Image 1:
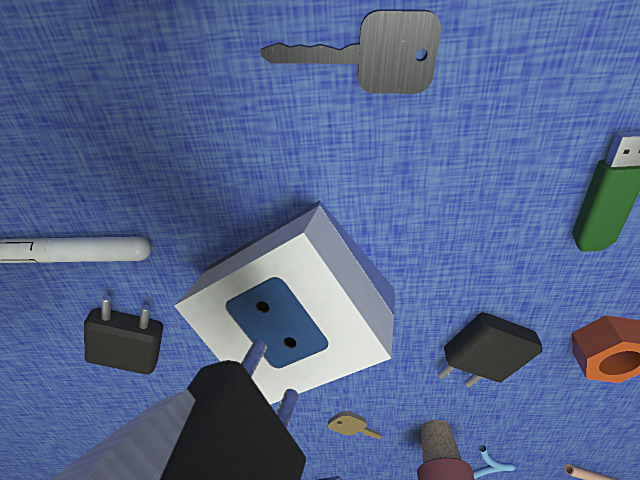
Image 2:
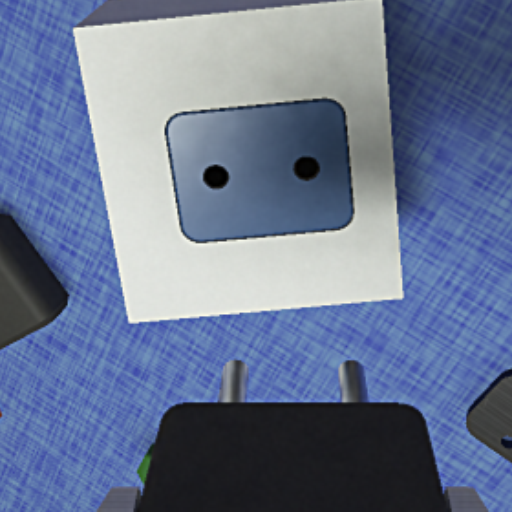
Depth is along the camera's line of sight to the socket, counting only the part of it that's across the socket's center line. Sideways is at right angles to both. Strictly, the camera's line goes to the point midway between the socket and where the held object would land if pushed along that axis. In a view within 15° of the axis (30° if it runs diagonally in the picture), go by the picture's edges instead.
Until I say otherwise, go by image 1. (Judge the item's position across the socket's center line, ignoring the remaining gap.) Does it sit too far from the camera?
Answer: No.
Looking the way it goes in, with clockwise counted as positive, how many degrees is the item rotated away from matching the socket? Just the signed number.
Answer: +6
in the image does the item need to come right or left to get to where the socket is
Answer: left
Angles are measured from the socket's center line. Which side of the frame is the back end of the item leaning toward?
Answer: Left
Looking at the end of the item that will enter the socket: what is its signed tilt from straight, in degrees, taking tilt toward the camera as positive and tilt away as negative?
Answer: 3°
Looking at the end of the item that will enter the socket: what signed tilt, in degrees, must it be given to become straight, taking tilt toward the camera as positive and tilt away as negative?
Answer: -3°
